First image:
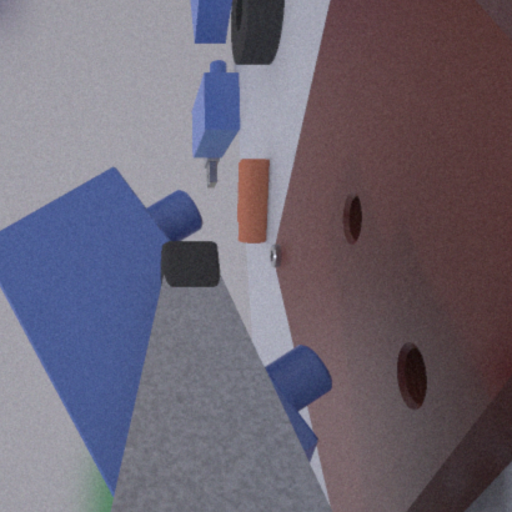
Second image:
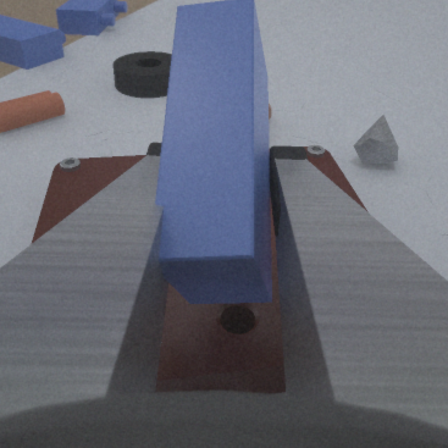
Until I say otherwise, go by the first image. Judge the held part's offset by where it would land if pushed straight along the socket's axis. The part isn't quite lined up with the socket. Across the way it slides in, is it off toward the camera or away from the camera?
toward
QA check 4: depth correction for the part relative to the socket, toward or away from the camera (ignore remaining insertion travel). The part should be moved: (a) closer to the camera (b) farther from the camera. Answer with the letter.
b
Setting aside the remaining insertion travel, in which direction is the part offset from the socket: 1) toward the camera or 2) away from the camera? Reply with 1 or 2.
1
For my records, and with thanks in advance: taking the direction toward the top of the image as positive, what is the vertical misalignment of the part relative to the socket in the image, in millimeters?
+1.5 mm
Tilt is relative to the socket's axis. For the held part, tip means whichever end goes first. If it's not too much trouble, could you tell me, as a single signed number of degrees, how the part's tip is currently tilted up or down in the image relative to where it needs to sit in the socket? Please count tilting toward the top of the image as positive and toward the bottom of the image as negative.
+30°
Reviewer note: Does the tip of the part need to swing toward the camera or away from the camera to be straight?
The tip needs to swing 6° toward the camera.
